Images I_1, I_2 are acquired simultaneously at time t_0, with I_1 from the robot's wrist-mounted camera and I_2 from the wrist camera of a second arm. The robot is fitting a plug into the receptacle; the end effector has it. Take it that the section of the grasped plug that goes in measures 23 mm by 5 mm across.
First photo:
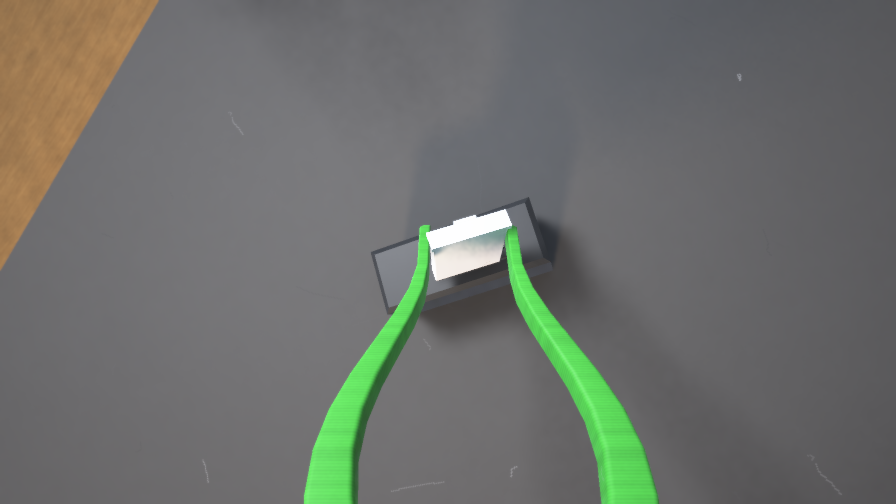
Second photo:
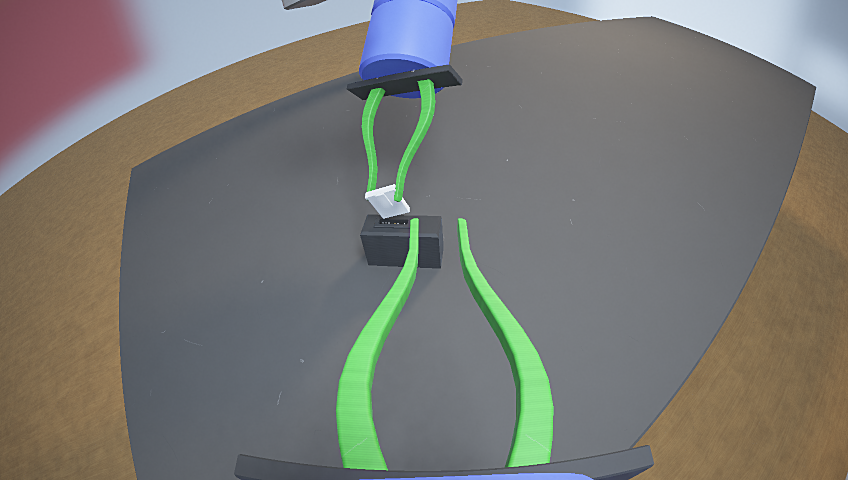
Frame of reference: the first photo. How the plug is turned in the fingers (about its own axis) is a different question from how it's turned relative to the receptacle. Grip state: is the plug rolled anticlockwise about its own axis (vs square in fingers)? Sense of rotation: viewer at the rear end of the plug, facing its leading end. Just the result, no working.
yes
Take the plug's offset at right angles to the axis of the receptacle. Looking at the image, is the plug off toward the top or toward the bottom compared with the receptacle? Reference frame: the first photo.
It's off toward the bottom of the image.
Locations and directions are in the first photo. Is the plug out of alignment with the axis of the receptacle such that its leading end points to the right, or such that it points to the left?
left
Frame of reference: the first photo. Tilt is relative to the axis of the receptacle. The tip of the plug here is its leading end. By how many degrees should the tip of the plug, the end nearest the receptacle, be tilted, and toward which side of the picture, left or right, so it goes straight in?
12.6° to the right
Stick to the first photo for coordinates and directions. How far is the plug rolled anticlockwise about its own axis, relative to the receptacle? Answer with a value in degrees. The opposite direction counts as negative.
3.3
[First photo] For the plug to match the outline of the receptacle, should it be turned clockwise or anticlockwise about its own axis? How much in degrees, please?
clockwise, 3.3 degrees
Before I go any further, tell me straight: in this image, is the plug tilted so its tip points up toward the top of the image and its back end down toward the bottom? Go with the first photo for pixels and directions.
No
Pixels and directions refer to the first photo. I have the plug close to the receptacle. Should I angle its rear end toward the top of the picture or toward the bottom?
Bottom
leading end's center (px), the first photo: (465, 264)
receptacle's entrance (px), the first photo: (471, 251)
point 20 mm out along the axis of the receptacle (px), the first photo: (459, 244)
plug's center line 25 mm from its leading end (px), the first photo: (468, 233)
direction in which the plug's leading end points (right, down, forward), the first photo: [0.00, 0.40, 0.92]
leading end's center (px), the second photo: (396, 213)
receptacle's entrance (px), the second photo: (393, 221)
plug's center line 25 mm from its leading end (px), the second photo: (381, 193)
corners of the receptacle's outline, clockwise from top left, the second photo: (379, 219), (408, 219), (407, 224), (378, 223)
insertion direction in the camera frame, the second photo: [0.08, 0.72, 0.69]
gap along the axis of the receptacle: 4.9 mm
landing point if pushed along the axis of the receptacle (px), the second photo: (397, 217)
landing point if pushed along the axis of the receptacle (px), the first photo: (468, 266)
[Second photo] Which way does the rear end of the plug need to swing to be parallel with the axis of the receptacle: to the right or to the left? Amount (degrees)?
right, 19.7 degrees
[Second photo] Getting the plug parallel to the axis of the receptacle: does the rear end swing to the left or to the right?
right
